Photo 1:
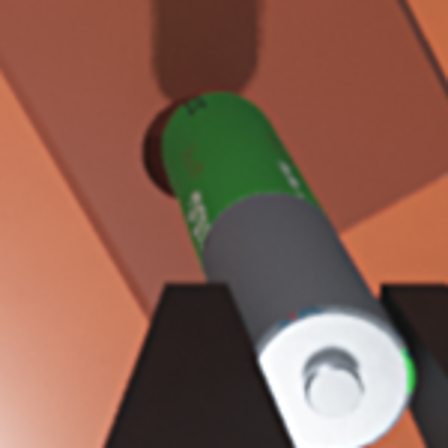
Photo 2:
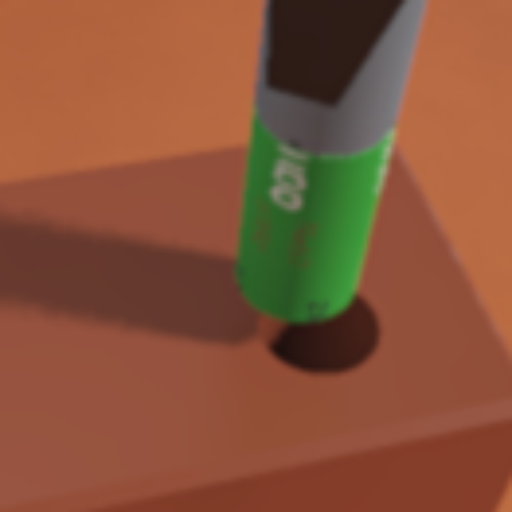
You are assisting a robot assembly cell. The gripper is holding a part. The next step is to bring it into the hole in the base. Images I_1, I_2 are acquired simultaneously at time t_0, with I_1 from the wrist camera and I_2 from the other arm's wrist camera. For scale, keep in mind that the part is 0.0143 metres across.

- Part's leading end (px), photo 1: (218, 144)
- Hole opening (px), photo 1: (197, 149)
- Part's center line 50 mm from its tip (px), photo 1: (330, 384)
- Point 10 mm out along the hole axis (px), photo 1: (218, 181)
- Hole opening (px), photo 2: (318, 325)
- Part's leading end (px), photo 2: (295, 274)
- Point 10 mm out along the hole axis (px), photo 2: (330, 271)
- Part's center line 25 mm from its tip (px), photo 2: (322, 125)
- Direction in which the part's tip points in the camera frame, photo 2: [-0.06, 0.52, 0.85]
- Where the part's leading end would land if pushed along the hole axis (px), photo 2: (288, 315)
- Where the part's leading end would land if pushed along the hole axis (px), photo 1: (202, 121)
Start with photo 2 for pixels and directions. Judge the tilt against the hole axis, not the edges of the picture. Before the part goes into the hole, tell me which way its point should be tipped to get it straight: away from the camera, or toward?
Toward
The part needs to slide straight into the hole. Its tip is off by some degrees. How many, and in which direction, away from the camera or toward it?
5 degrees, away from the camera.
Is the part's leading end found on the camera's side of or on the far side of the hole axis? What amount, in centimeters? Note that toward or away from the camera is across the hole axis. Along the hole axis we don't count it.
Far side, 0.07 cm
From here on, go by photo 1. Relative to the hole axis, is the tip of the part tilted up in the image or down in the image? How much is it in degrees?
0°
